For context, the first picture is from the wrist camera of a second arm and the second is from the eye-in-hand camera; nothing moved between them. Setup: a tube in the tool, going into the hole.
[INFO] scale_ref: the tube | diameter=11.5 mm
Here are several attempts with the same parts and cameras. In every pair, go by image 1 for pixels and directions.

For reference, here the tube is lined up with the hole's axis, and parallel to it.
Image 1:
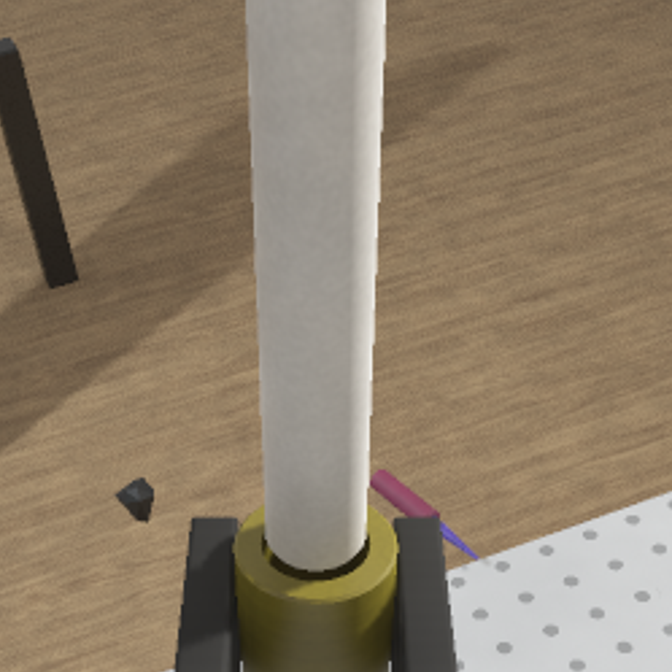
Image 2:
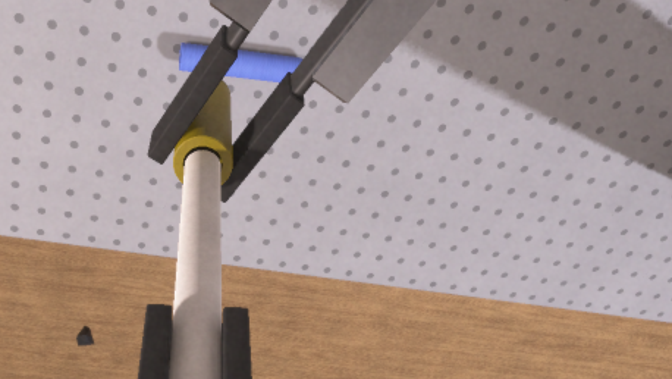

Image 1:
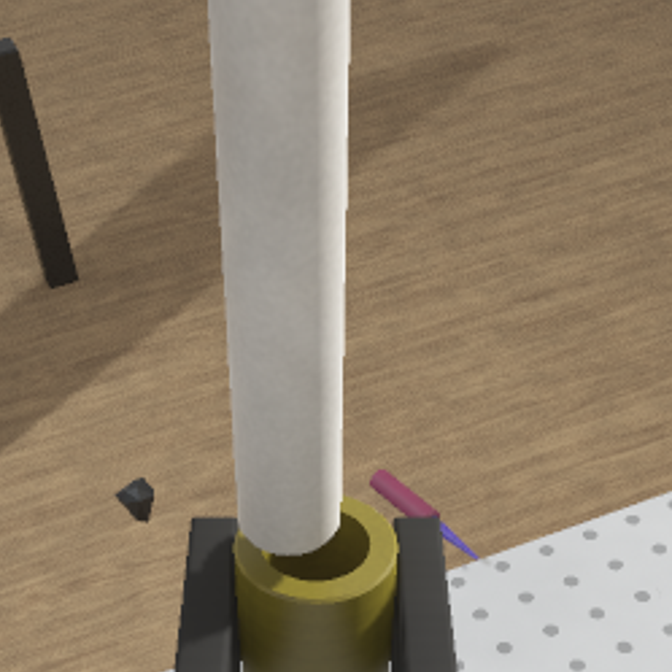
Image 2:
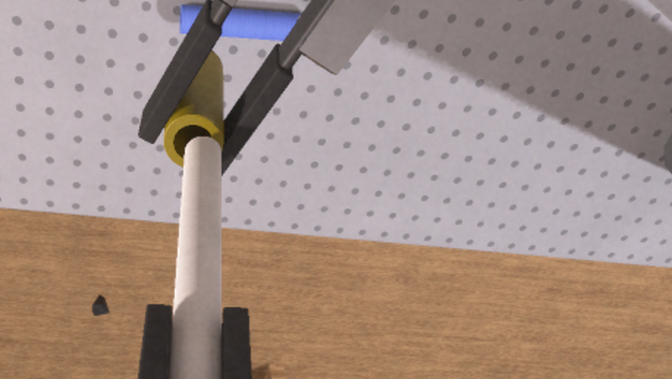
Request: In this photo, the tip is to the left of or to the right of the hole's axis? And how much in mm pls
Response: 3 mm left

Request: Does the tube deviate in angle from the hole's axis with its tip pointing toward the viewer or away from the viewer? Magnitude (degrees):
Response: 0 deg

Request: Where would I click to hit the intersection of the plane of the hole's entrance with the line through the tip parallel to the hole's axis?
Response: (289, 550)

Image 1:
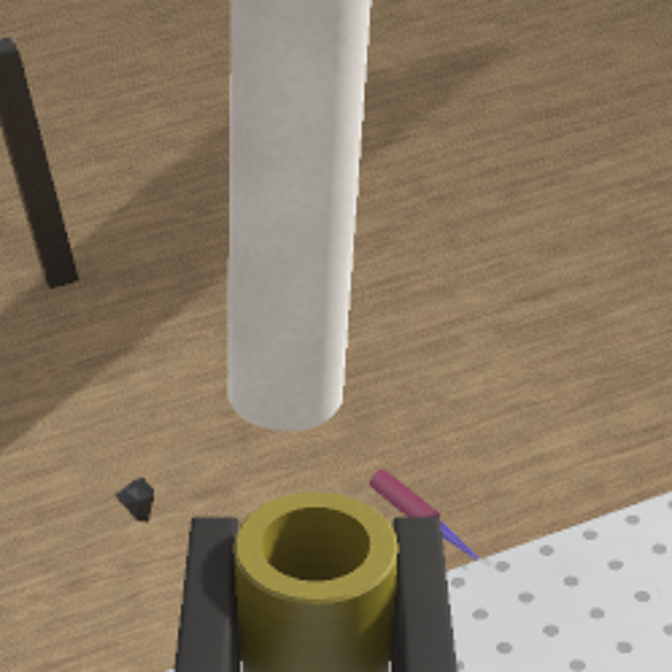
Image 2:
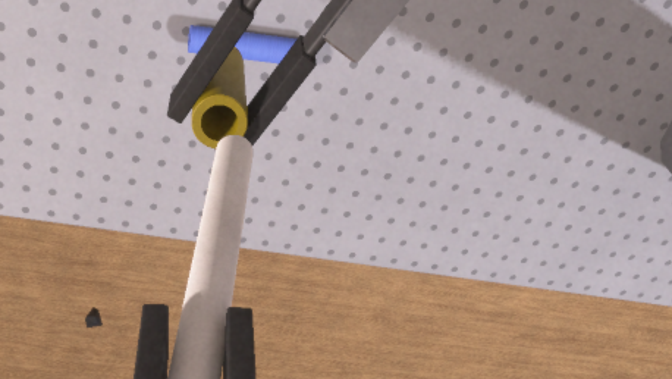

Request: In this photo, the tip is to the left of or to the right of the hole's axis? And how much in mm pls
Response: 3 mm left

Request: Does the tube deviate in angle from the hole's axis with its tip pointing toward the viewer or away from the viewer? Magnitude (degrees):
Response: 7 deg toward

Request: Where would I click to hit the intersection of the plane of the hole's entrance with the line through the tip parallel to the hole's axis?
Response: (288, 566)
